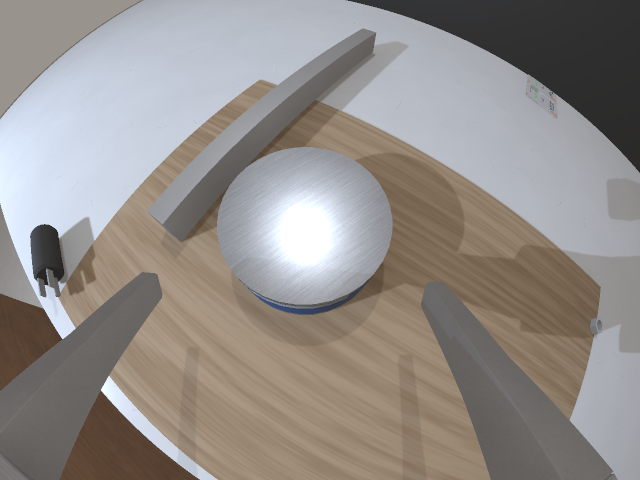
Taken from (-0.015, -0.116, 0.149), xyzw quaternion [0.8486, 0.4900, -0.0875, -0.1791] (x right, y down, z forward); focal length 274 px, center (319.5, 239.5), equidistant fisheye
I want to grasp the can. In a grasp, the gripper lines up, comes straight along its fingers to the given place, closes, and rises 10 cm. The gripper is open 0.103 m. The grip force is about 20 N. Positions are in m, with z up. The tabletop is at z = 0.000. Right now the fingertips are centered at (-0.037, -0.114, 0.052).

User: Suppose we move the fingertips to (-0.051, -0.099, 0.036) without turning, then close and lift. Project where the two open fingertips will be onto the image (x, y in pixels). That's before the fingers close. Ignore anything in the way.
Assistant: (195, 253) and (418, 258)

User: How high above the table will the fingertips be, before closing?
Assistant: 0.036 m

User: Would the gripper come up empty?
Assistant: Yes.

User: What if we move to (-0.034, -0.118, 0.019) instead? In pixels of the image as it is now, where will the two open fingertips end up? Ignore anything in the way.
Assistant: (188, 308) and (395, 316)

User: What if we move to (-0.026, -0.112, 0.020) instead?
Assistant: (203, 318) and (413, 324)

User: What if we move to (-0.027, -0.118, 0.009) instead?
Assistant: (200, 324) and (396, 331)

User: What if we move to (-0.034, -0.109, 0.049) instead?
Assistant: (174, 289) and (434, 296)

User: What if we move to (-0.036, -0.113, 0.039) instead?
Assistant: (176, 293) and (414, 301)

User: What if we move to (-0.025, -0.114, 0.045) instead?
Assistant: (177, 314) and (432, 321)

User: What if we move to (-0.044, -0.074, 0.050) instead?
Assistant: (239, 227) and (475, 234)
